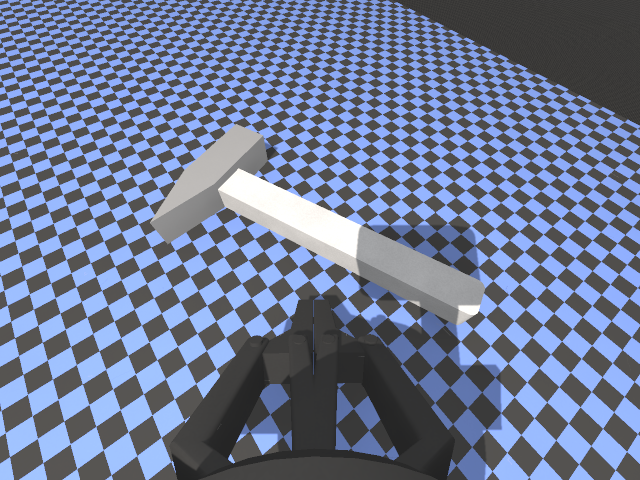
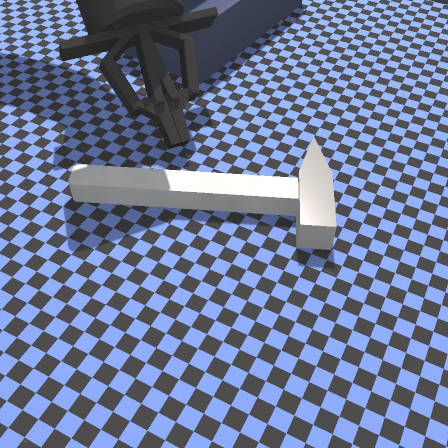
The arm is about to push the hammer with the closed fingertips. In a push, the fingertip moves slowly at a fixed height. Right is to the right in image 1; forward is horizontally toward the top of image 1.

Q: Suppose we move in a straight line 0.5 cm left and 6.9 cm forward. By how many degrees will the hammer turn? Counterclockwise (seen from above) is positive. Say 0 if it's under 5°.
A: 29

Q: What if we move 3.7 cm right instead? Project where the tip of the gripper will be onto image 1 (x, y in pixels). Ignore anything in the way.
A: [393, 312]
